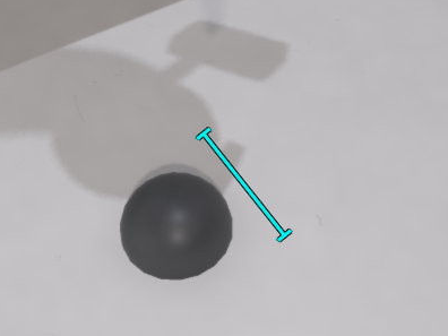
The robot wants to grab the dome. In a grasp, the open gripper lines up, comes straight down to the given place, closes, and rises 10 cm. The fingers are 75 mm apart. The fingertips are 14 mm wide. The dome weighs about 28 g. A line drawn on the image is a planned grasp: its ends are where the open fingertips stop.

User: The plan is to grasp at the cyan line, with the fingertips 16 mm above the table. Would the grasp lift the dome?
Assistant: No.
